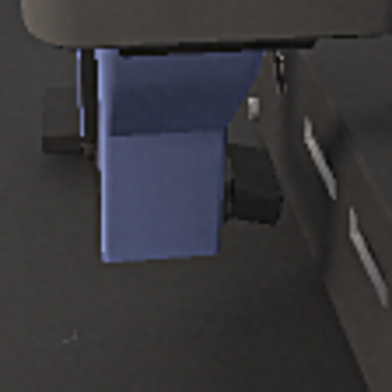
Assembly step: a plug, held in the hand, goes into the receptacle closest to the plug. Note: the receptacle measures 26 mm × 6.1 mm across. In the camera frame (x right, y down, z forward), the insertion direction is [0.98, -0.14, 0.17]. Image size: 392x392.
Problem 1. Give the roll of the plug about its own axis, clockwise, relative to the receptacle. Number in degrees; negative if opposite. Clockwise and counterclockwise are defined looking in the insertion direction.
-6

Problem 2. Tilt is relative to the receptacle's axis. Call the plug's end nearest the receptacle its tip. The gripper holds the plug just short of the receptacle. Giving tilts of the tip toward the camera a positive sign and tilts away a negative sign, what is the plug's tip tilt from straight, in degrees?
-3°

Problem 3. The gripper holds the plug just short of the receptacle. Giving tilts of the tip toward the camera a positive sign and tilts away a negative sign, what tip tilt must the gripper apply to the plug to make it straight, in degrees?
+3°

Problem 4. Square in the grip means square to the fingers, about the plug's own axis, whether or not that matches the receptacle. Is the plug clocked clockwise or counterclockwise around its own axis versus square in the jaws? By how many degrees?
counterclockwise, 16 degrees

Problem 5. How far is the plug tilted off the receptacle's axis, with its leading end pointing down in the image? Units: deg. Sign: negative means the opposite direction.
17

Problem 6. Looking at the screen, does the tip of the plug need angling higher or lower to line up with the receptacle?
Higher

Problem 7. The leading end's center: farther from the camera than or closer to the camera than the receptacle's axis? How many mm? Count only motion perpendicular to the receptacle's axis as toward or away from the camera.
Unclear from this view: somewhere between 5 mm closer and 10 mm farther. I'd look again from closer, or from another side.

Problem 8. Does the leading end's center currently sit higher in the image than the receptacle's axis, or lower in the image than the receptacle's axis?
lower

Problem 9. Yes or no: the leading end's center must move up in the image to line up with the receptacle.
yes
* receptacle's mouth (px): [318, 154]
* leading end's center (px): [271, 186]
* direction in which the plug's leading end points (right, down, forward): [0.96, 0.14, 0.25]
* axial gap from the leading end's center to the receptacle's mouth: 10 mm
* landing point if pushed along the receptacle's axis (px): [324, 180]
